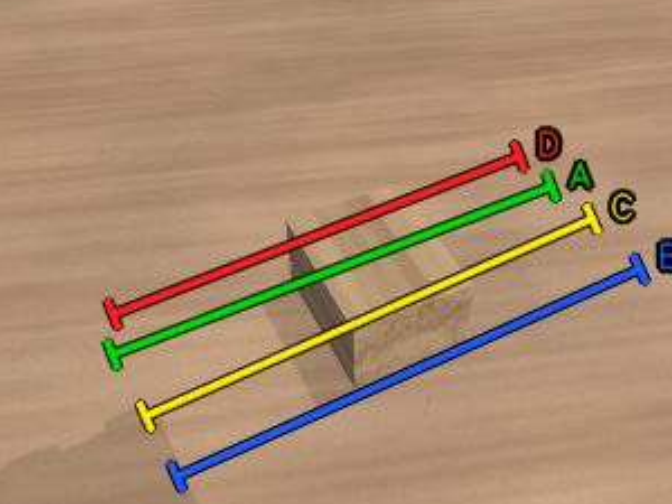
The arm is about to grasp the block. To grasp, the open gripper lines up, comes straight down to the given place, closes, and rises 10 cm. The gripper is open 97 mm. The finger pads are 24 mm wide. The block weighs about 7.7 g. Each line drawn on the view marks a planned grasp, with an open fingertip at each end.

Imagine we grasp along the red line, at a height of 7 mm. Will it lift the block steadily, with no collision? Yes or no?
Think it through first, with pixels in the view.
Open fingertips: [112, 314] and [519, 156]
Way in: clear.
The fingers overlap it by 10 mm from their tips.
Width at the pads: 24 mm
Once gripped, the pads press on it head-on.
Weight: about 7.7 g
Center of mass: [376, 281], 13 mm horizontally from the middle of where it's gripped
The pads can hold that.
Answer: Yes
